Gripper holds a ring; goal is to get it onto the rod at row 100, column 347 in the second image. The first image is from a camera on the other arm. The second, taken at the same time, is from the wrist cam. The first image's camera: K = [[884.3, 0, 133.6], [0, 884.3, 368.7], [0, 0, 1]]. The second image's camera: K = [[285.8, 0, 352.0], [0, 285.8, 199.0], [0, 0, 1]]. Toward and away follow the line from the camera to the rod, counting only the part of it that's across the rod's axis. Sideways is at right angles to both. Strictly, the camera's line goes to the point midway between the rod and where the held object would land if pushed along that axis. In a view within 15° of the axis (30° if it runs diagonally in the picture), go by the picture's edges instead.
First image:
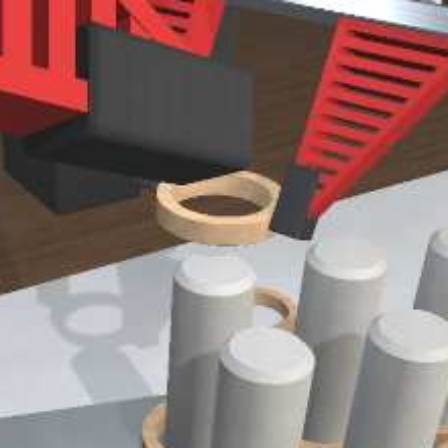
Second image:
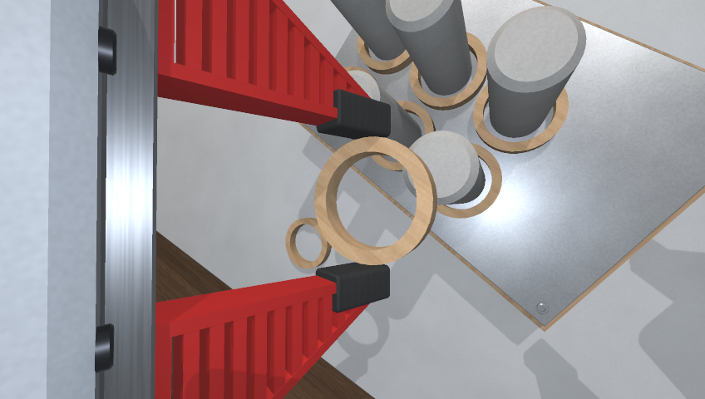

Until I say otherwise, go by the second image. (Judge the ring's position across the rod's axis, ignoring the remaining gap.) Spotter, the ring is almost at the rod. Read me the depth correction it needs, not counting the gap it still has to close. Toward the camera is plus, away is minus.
-24 mm
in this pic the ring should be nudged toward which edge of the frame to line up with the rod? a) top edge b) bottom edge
a
